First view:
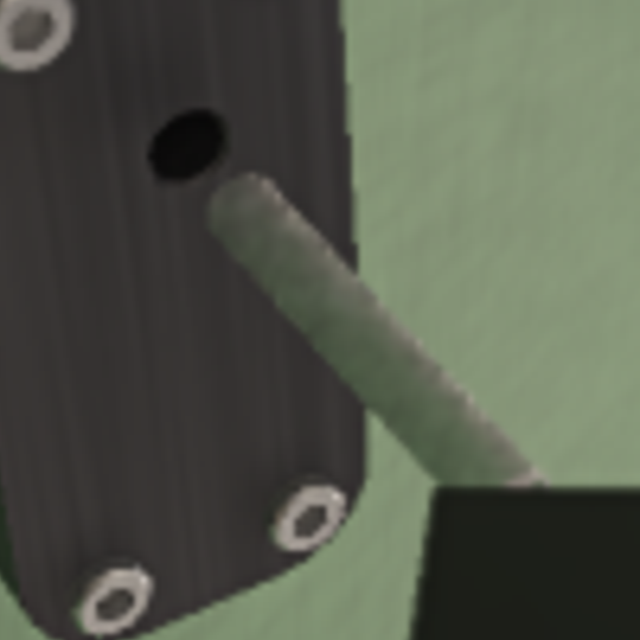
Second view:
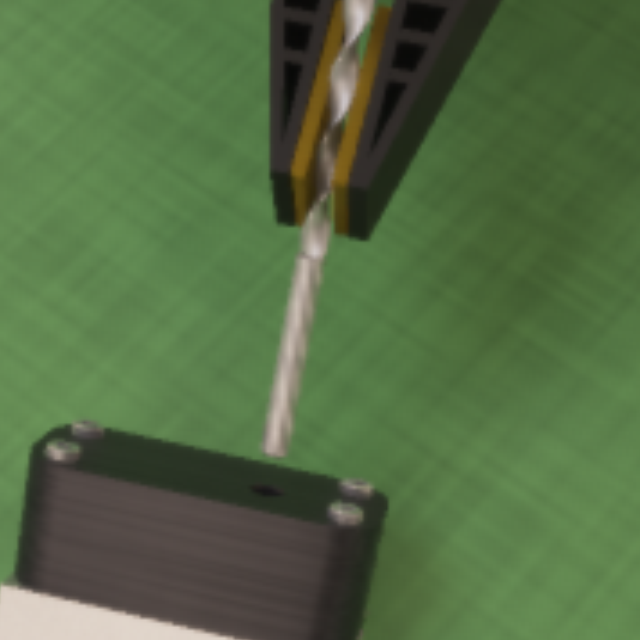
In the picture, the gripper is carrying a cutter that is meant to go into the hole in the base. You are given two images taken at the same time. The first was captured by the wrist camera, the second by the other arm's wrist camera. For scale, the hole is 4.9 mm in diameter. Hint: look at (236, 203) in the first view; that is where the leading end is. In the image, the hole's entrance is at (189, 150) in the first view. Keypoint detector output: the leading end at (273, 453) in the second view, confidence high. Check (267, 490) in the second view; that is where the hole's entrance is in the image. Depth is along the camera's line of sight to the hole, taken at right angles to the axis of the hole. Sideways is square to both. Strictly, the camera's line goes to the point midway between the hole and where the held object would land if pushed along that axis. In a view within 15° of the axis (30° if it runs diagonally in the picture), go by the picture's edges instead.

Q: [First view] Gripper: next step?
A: It's lined up and straight, so slide it straight in.

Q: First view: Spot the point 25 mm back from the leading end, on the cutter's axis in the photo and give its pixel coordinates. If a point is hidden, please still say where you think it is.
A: (464, 452)

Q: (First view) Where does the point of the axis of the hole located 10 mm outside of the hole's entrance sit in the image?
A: (270, 240)

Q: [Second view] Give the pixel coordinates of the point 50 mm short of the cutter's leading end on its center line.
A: (337, 116)

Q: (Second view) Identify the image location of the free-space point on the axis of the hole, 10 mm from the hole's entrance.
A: (279, 428)

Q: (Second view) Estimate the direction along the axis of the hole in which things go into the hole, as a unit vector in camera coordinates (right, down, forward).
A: [-0.16, 0.91, 0.37]

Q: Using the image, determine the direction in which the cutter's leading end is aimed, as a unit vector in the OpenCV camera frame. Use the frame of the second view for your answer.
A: [-0.16, 0.91, 0.37]

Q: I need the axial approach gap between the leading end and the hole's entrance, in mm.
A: 6 mm

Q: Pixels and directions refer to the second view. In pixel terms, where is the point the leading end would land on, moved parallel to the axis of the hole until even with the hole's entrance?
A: (267, 490)

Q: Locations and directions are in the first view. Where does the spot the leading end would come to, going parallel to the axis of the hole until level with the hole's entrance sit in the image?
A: (189, 151)

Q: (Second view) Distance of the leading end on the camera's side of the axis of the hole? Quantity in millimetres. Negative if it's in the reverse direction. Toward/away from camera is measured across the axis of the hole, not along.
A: 0
